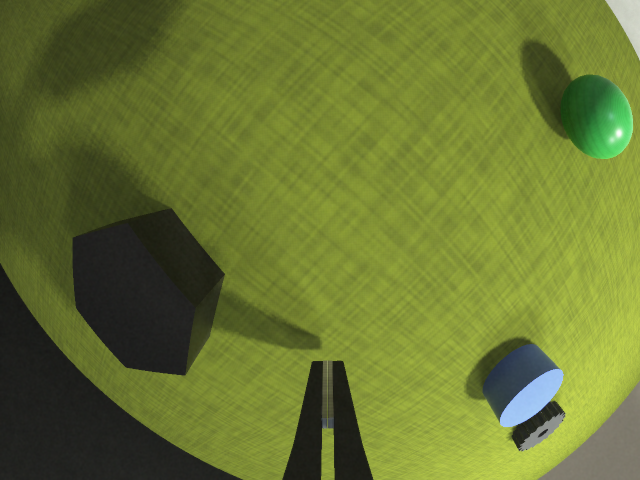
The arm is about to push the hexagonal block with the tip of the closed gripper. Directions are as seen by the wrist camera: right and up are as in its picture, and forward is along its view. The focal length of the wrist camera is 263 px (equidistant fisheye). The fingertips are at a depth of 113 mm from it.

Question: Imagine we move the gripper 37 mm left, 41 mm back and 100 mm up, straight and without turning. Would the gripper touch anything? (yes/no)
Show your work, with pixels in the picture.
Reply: Path of the gripper's tip: (327, 365) to (214, 107)
Height above the table: 12 mm to 25 mm
Nothing is in the way.
Answer: no
